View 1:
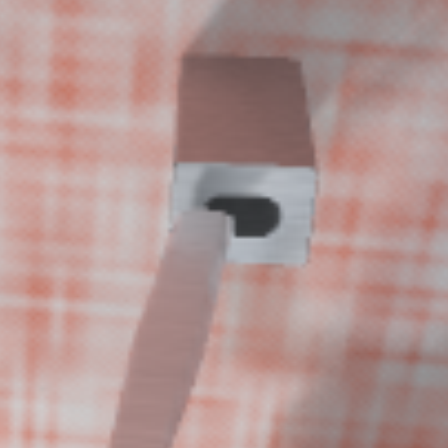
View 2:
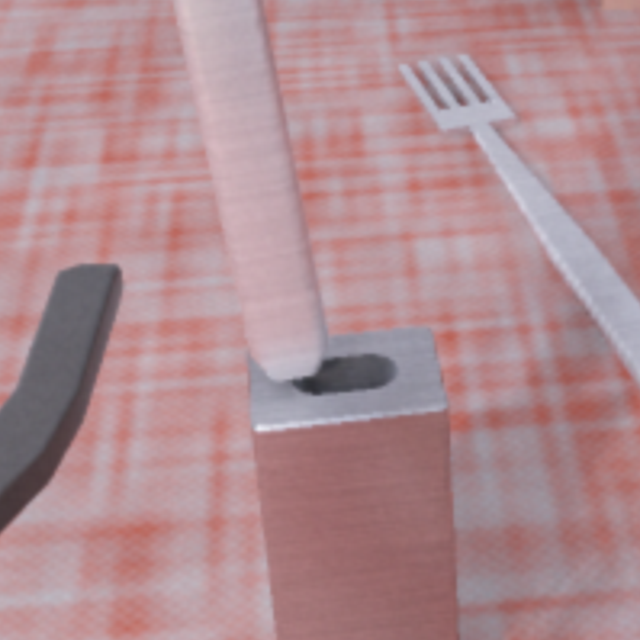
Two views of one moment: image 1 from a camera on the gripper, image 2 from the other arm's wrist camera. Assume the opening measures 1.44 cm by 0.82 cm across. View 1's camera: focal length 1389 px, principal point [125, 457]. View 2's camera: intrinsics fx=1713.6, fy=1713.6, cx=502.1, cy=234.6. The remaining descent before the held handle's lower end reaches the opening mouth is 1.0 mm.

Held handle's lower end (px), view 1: [206, 216]
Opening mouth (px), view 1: [241, 215]
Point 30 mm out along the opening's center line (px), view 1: [244, 293]
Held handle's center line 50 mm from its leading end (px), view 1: [176, 320]
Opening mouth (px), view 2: [344, 374]
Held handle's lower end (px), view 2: [295, 373]
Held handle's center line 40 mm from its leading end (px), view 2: [237, 96]
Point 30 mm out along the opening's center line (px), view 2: [328, 180]
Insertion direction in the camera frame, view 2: [0.02, 0.85, 0.52]
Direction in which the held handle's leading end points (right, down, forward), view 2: [0.13, 0.89, 0.43]
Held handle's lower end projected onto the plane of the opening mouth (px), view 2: [296, 379]
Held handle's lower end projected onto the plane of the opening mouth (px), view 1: [206, 214]

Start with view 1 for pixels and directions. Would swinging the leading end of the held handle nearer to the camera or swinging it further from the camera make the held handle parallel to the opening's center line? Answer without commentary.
Nearer

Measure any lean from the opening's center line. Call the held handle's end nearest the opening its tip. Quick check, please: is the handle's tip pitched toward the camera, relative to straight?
No

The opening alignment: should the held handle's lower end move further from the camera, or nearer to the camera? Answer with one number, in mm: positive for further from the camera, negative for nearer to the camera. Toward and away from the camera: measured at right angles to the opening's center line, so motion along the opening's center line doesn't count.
0.5

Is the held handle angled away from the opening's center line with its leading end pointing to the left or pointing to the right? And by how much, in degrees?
Right, 5°

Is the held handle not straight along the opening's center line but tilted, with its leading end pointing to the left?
No

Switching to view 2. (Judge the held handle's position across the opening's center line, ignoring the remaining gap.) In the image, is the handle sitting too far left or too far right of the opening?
Left

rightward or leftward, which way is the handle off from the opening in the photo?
leftward
